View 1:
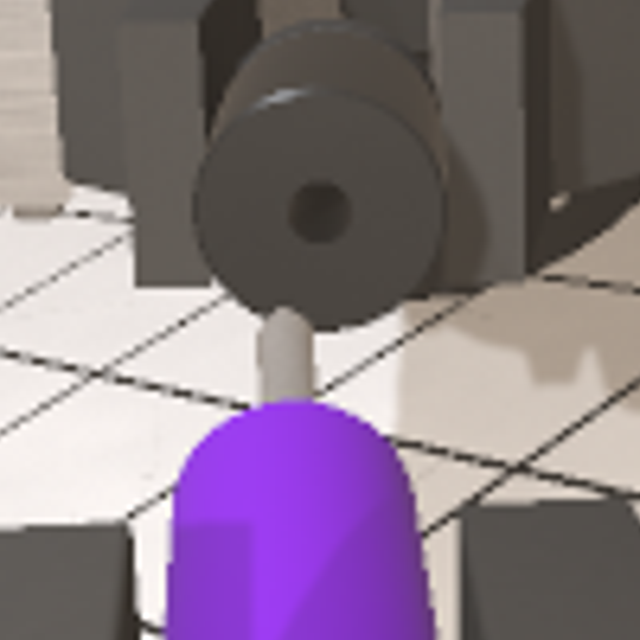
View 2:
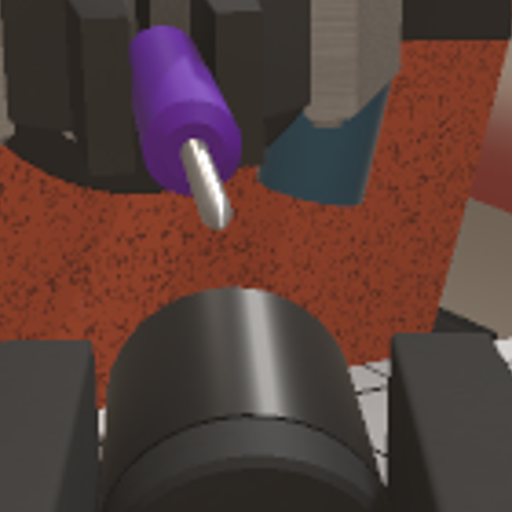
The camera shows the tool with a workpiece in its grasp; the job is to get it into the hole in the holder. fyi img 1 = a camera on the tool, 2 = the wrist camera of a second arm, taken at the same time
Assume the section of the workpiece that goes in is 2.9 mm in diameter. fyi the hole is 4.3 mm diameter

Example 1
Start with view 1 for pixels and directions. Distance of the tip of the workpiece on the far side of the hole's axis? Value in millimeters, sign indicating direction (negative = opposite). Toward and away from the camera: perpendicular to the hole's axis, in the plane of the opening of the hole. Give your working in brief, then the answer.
View 1: tip at (283, 311), hole at (319, 213)
View 2: tip at (221, 228), hole at (229, 400)
Let g be the gap along the axis, d the offset away from view 1's camera, and s the offset to the right in view 1
s ≈ -1.2 mm
In view 1 it looks 5.5 mm out along the axis: 0.28 g + 0.96 d + 0.01 s = 5.5
In view 2 it looks 14.9 mm out along the axis: 0.44 g - 0.89 d - 0.1 s = 14.9
Solving: g = 28.4 mm, d = -2.6 mm
=> -2.6
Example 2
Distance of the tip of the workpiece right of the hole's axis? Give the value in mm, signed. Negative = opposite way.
-1.2
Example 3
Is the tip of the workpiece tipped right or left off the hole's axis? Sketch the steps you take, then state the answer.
Tip at (283, 311)
30 mm back along its center line: (295, 537)
If it were straight, that would be at (246, 533)
The difference has a component of 49.1 px right
At about 23.66 px/mm, that's 49.1 / 23.66 = 2.1 mm
Its tail end leans asin(2.1 / 30) = 4° that way, so its tip points left
=> left
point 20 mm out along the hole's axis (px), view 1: (306, 307)
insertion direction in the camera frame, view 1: [0.06, -0.39, 0.92]
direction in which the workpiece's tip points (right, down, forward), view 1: [-0.01, -0.39, 0.92]
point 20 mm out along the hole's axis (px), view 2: (217, 292)
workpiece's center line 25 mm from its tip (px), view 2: (194, 154)
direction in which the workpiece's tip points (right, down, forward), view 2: [0.12, 0.40, -0.91]
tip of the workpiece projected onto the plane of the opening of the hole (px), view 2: (239, 364)
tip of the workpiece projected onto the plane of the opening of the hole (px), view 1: (306, 174)
